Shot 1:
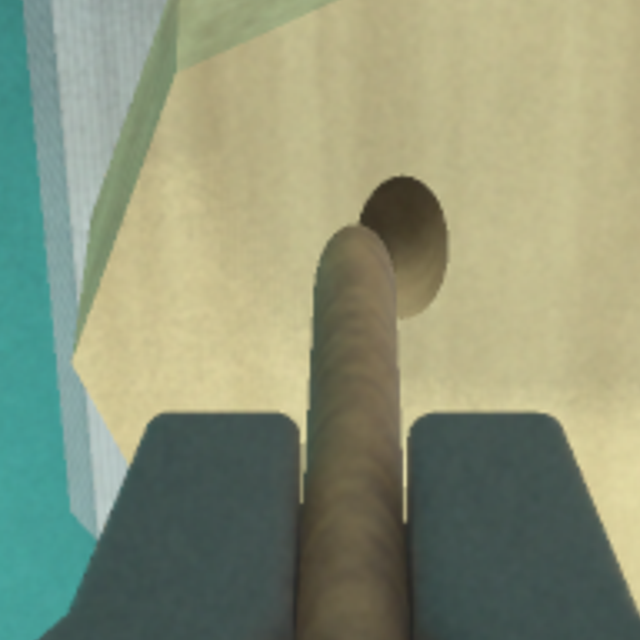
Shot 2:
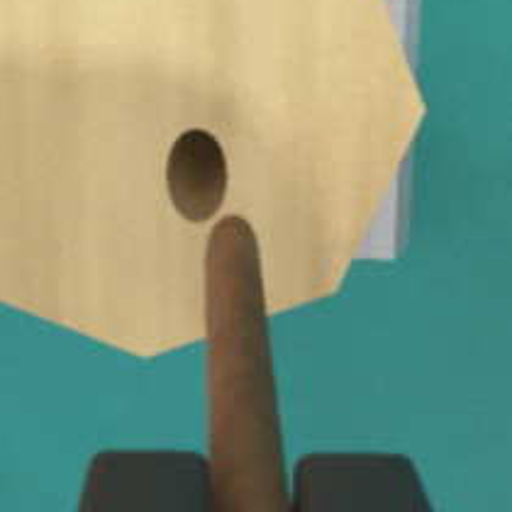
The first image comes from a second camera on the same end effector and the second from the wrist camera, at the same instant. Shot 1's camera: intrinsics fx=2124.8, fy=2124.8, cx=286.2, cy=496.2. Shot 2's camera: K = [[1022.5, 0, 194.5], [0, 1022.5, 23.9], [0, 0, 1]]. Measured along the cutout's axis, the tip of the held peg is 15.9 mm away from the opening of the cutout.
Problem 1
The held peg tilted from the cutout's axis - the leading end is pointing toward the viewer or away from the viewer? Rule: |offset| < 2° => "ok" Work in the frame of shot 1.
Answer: Away
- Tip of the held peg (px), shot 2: [231, 259]
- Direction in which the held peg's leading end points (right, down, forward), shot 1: [0.03, -0.45, 0.89]
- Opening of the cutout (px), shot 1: [401, 248]
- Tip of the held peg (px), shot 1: [354, 295]
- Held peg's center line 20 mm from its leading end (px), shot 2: [239, 372]

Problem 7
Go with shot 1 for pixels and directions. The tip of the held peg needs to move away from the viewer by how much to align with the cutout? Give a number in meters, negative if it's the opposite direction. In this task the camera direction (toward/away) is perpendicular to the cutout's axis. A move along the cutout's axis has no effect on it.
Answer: 0.0037

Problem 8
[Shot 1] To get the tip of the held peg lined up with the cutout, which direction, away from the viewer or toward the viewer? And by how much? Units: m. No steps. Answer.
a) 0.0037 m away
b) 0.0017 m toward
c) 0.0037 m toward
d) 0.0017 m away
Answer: a
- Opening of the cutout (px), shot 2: [196, 176]

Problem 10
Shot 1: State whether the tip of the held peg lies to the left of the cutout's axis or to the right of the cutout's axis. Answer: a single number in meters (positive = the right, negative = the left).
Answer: -0.0042
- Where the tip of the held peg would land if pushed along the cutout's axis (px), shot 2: [234, 199]
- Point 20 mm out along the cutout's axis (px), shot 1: [423, 354]
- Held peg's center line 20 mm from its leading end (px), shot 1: [354, 406]

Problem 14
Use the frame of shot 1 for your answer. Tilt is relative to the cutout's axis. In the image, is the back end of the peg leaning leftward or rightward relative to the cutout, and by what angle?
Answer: Leftward, 3°

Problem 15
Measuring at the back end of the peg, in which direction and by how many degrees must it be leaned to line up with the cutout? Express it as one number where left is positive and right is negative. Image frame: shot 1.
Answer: -3°
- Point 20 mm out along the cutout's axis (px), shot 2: [185, 250]
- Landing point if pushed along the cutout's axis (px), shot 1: [343, 215]
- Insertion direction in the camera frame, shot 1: [-0.03, -0.48, 0.87]

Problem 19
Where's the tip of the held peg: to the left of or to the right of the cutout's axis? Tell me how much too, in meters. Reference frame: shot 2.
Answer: 0.0050 m right

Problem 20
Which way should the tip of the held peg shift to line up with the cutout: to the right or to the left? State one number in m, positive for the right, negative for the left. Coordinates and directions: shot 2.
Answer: -0.0050

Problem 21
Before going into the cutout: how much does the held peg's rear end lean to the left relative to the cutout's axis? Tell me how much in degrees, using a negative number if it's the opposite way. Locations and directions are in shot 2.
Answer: -4
